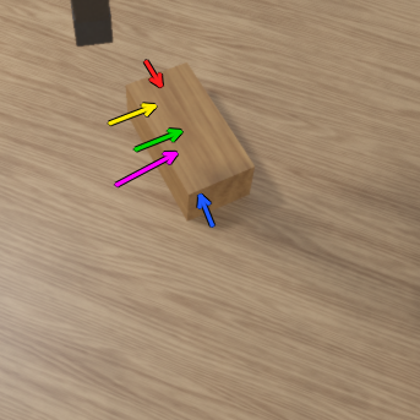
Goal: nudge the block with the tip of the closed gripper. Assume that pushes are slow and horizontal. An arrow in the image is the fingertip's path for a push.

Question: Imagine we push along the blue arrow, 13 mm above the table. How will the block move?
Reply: It slides along with almost no turn.
